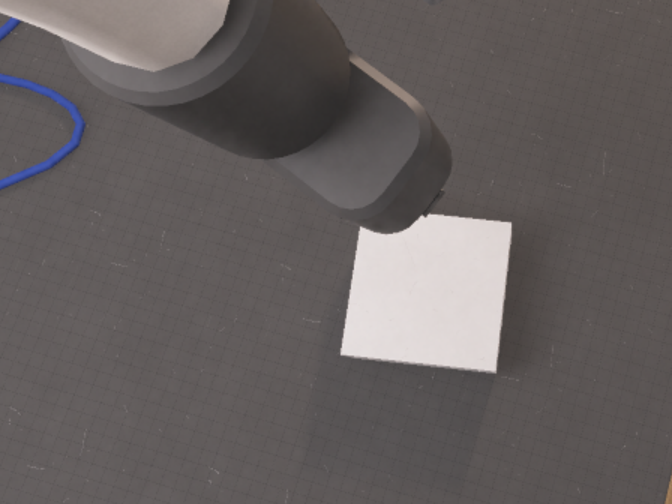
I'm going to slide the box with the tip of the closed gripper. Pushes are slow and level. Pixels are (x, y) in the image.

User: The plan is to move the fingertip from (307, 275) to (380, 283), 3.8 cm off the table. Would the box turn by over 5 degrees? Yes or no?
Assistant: No
